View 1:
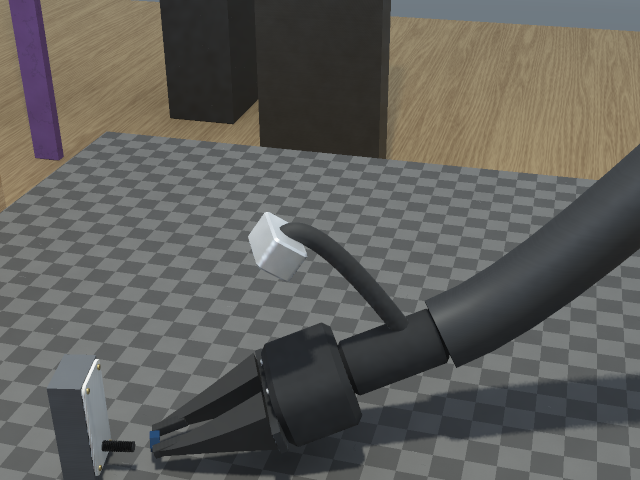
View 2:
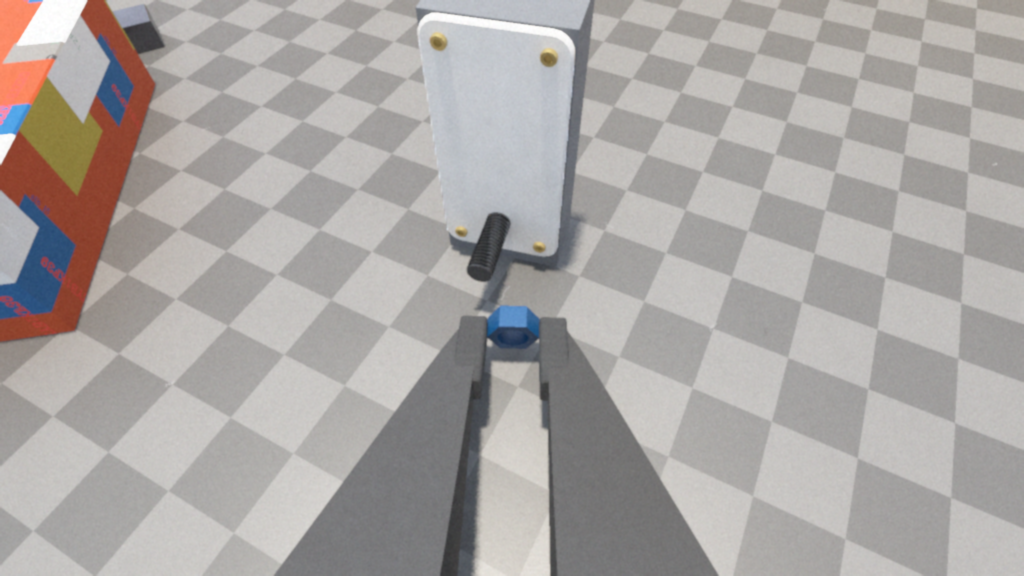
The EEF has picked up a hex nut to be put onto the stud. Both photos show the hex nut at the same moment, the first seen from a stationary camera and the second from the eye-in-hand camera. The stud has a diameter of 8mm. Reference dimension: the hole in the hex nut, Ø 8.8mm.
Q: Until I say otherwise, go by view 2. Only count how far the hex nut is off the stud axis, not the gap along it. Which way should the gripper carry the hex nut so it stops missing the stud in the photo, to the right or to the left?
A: It should carry it to the left.
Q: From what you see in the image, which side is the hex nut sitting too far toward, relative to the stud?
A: The right
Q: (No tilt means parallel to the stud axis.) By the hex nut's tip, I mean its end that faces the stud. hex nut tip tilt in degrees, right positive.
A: -13
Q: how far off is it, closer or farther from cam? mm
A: farther, 3.1 mm
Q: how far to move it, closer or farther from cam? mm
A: closer, 3.1 mm
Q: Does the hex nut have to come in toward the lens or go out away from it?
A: in
